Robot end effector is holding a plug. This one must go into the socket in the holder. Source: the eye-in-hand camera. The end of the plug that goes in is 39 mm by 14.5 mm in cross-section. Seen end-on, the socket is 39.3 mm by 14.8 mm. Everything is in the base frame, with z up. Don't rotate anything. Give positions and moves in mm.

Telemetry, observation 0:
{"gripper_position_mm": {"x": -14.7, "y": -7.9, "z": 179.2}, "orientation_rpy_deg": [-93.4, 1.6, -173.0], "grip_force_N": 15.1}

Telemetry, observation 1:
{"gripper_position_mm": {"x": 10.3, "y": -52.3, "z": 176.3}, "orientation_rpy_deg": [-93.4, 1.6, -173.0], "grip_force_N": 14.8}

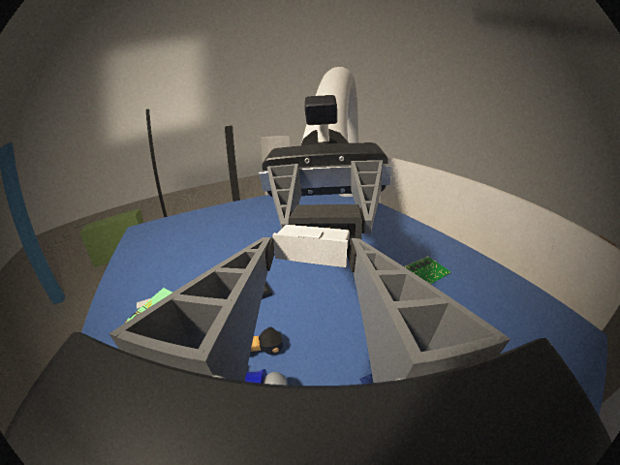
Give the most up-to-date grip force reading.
14.8 N
